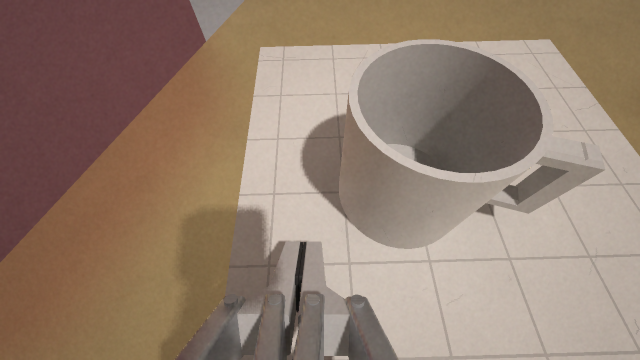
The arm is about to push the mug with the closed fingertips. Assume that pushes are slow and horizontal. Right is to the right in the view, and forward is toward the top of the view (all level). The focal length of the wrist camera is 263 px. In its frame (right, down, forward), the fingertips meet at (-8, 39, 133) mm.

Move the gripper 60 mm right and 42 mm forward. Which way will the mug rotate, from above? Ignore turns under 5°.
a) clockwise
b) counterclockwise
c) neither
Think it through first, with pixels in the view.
The push goes from (303, 257) to (407, 183).
In the view, it goes mostly right.
The center of mass is at (423, 164). Projected to the push's height, it's at (414, 180).
The push's line passes through the center of mass.
Pushing right, through the center of mass, slides it with almost no turn.
Answer: c
